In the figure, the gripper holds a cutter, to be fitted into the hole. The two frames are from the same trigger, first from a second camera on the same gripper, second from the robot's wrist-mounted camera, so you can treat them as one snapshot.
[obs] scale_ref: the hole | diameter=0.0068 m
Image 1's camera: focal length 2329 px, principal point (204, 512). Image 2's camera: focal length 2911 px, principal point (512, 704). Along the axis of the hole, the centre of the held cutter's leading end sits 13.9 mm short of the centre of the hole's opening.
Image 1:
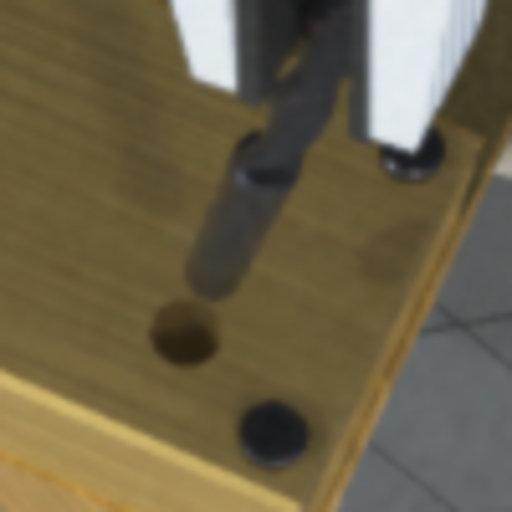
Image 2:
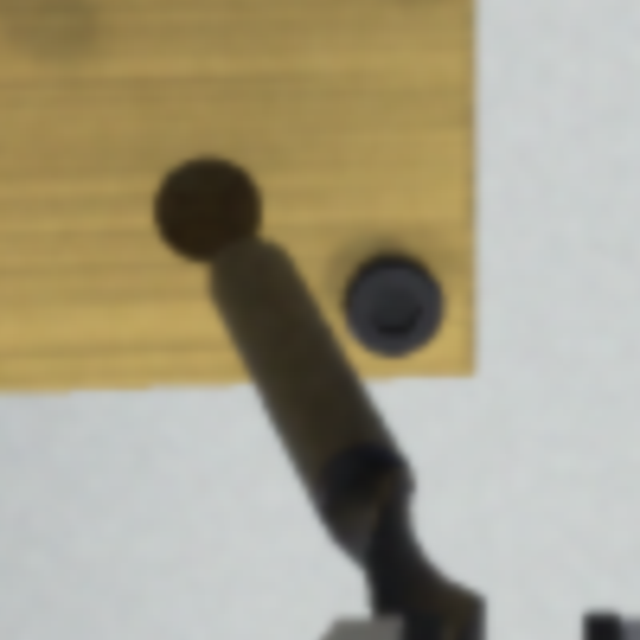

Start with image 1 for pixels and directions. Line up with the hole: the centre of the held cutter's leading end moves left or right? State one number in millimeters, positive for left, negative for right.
1.7
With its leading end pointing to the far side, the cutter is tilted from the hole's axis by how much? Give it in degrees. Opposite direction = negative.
8
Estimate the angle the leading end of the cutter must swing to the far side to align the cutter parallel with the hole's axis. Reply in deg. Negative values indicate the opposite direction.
-8
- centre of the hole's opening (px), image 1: (186, 332)
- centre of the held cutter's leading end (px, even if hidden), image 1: (212, 273)
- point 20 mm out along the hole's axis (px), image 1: (197, 232)
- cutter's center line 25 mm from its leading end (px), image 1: (260, 174)
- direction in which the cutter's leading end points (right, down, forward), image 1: [-0.14, 0.20, 0.97]
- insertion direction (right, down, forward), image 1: [-0.05, 0.35, 0.94]
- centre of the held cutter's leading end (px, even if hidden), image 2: (250, 277)
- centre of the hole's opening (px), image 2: (208, 211)
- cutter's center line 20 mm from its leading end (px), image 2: (329, 425)
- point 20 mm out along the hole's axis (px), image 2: (224, 311)
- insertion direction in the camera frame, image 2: [-0.14, -0.43, 0.89]
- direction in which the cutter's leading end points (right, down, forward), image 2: [-0.28, -0.51, 0.82]
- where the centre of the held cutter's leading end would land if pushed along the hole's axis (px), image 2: (237, 210)
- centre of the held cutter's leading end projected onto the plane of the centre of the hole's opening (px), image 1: (204, 340)
